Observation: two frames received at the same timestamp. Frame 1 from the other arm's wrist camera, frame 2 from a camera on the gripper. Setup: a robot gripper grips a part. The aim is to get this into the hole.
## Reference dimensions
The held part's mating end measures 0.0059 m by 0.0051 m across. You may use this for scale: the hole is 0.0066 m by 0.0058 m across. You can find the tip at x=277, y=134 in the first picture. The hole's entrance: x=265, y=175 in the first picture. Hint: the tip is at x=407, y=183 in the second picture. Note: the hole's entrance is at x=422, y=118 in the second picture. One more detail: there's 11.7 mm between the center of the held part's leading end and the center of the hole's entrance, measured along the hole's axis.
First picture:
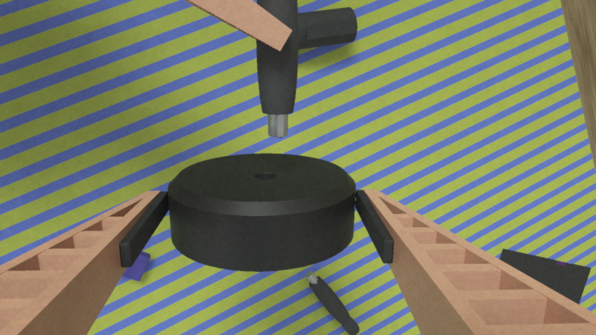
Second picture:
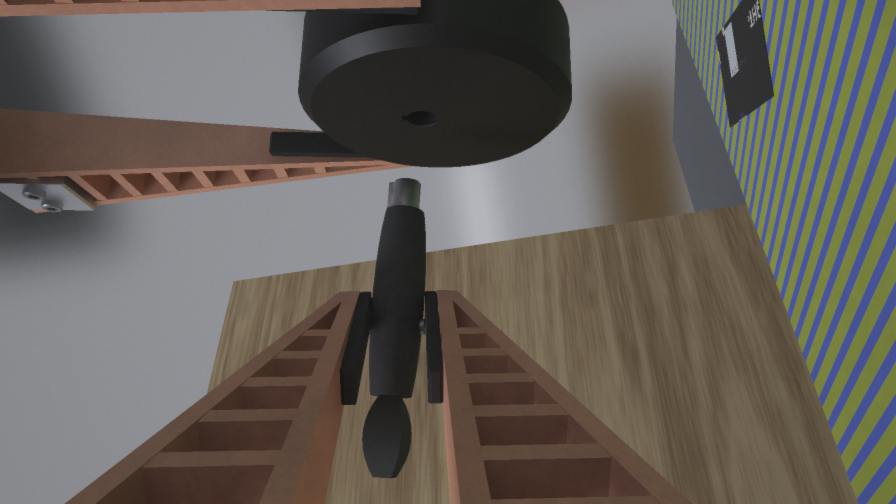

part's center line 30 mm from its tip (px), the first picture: x=277, y=11
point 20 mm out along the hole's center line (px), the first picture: x=264, y=101
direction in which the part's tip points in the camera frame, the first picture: [-0.01, 0.95, 0.31]
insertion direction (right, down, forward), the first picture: [-0.01, 0.96, 0.27]
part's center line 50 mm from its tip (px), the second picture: x=385, y=461
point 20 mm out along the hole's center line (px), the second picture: x=419, y=219
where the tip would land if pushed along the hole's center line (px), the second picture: x=409, y=126
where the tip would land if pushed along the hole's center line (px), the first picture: x=278, y=178

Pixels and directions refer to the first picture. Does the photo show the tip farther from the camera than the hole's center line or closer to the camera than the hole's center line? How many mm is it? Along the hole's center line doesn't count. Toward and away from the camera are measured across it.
closer, 2.5 mm

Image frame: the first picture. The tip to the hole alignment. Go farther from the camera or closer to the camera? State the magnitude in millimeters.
farther, 2.5 mm

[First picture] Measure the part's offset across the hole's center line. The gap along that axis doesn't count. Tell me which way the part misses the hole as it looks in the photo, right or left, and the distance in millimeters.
Right, 3.4 millimeters

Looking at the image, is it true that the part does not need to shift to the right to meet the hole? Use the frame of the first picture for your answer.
Yes

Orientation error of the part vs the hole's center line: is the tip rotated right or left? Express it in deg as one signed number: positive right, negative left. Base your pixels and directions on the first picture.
0

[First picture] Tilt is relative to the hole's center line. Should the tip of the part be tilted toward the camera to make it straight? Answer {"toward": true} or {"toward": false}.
{"toward": true}

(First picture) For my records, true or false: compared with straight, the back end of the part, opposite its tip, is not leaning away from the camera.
True

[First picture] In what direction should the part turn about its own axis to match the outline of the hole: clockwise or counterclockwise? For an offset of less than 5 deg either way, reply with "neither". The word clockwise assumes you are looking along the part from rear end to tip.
clockwise
